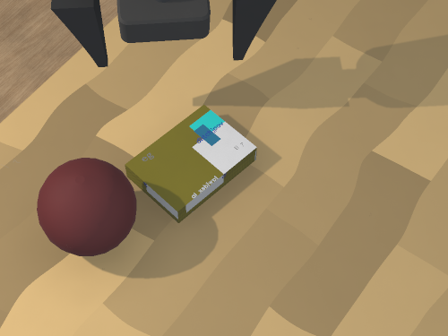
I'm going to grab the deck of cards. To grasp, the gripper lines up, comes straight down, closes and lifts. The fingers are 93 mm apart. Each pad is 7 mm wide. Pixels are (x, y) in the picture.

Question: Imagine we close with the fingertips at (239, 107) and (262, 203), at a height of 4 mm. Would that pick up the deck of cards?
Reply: No.
